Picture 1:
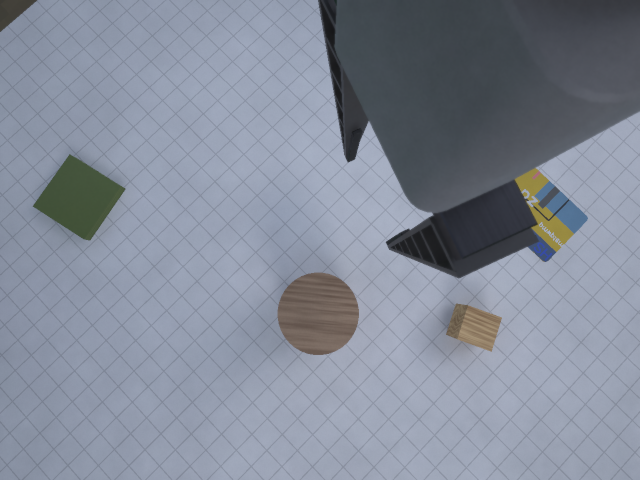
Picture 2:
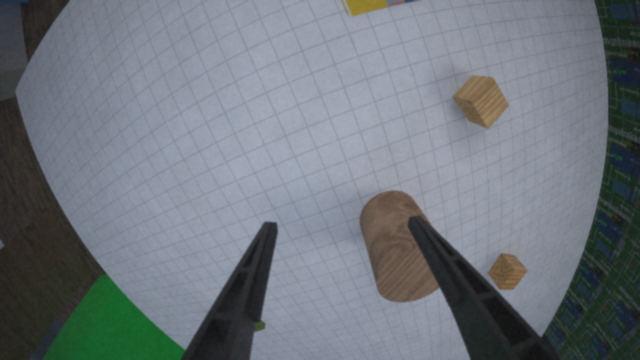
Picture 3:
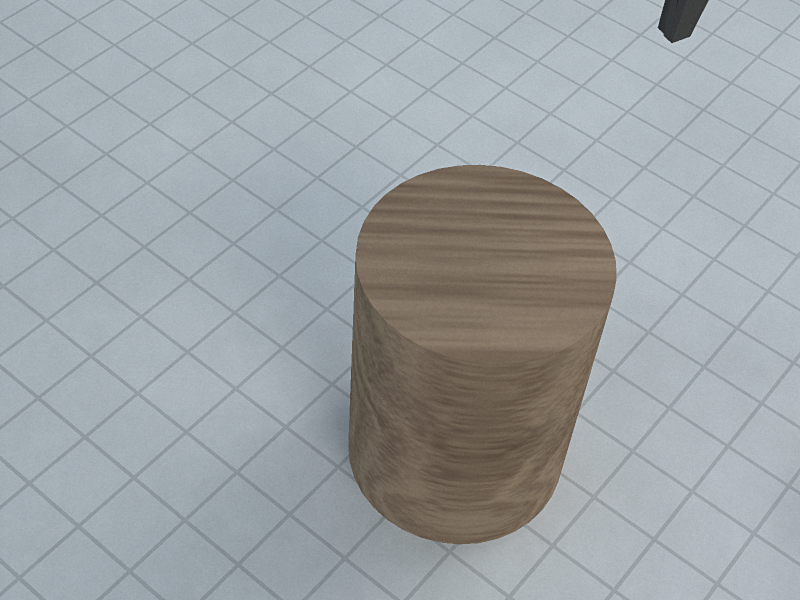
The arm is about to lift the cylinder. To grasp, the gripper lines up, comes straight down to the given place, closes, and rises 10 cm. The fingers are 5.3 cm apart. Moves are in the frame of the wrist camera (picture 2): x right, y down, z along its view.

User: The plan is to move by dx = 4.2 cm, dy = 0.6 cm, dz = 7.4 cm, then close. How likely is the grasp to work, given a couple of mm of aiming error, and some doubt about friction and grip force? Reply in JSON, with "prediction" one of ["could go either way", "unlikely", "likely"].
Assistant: {"prediction": "could go either way"}

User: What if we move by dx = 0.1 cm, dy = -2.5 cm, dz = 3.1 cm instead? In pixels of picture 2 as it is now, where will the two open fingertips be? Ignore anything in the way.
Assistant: [289, 167] and [390, 165]

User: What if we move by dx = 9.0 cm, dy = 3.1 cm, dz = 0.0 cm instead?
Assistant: [472, 282] and [540, 263]

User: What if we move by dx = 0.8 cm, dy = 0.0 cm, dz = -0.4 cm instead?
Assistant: [296, 229] and [429, 222]
